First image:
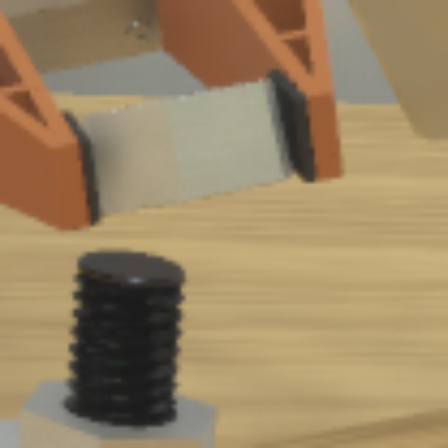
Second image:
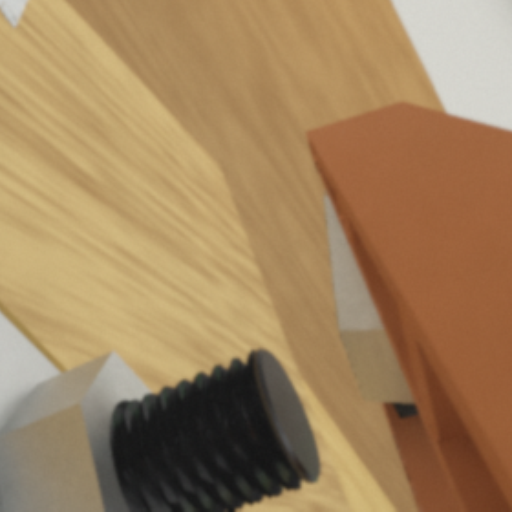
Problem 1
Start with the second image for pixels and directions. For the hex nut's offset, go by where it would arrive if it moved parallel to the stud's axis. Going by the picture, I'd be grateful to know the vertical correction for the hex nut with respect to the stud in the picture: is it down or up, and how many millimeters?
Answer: Down, 15 mm

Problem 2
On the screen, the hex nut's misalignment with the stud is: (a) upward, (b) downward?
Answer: (a) upward

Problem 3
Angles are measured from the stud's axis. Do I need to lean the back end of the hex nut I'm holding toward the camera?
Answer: No.

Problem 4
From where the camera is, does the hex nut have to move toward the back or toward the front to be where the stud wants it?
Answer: front

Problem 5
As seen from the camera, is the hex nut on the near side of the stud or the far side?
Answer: far

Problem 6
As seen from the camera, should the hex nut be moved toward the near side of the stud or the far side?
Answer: near

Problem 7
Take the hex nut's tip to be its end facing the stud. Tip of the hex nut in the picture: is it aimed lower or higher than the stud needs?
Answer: higher

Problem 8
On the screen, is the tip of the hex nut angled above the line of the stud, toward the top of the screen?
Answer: Yes
